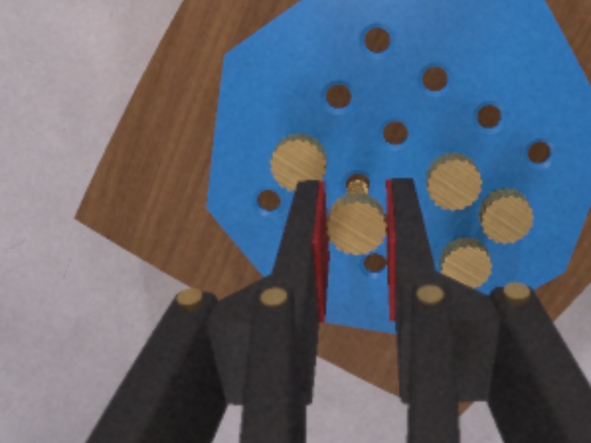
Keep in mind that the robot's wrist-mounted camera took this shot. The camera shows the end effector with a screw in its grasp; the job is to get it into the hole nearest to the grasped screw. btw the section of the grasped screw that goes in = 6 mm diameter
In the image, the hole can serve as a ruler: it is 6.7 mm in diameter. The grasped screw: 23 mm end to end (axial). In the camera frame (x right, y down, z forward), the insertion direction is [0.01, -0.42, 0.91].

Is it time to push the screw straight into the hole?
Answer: Yes. It's lined up and straight, so slide it straight in.
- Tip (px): (357,189)
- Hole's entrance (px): (357,185)
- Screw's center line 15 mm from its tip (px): (357,214)
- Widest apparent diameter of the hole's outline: 24 px
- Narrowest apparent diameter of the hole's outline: 22 px
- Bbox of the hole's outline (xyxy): [345, 174, 370, 197]
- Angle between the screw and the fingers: 7°
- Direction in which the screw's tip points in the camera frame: [0.01, -0.42, 0.91]
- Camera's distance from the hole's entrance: 17.2 cm
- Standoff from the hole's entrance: 2 mm
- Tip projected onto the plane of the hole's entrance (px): (357,185)
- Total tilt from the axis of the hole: 0°
